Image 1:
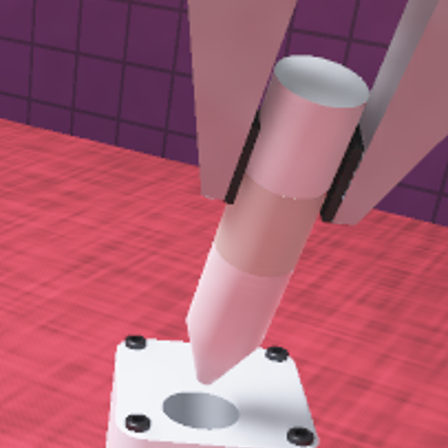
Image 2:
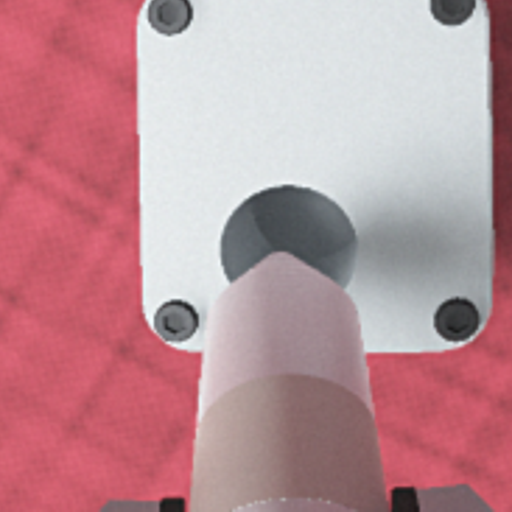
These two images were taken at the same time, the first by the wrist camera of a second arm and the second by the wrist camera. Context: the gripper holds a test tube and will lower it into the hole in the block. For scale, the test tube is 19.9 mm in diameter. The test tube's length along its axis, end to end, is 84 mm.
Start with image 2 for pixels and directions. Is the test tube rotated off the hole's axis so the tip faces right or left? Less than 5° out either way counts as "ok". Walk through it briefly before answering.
Tip at [280, 266]
50 mm back along its center line: [287, 487]
If it were straight, that would be at [225, 379]
The difference has a component of 61.1 px right
At about 9.78 px/mm, that's 61.1 / 9.78 = 6.2 mm
Its rear end leans asin(6.2 / 50) = 7° that way, so its tip points left
Answer: Left
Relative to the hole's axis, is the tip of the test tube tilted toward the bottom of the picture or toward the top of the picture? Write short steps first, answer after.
Tip at [280, 266]
50 mm back along its center line: [287, 487]
If it were straight, that would be at [225, 379]
The difference has a component of 112.7 px toward the bottom of the picture
At about 8.52 px/mm, that's 112.7 / 8.52 = 13.2 mm
Its rear end leans asin(13.2 / 50) = 15° that way, so its tip points toward the top of the picture
Answer: Up
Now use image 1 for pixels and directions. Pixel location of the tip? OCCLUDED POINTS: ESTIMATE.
[205, 378]
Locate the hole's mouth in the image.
[200, 410]
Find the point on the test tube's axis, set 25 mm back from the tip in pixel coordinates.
[233, 306]
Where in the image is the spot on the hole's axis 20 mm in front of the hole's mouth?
[211, 343]
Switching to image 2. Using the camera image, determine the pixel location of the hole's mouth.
[288, 251]
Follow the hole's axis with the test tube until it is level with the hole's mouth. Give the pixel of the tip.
[287, 251]
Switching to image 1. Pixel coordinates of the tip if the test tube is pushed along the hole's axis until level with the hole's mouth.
[199, 410]
